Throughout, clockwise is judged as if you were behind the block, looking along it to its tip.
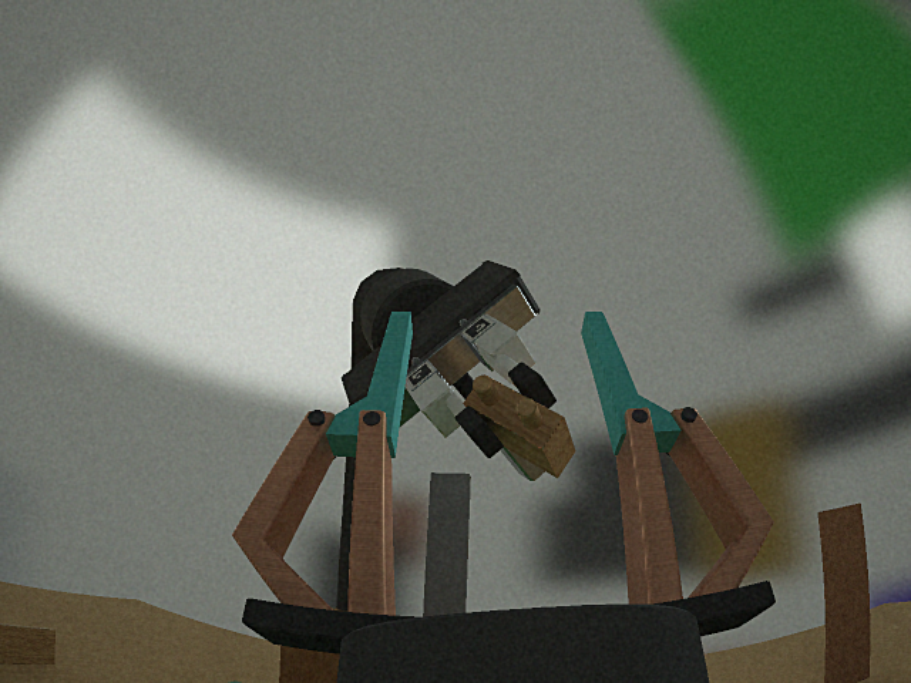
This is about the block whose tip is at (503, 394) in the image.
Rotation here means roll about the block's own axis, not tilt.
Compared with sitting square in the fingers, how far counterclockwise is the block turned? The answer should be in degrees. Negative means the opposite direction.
-16
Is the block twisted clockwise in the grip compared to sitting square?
Yes
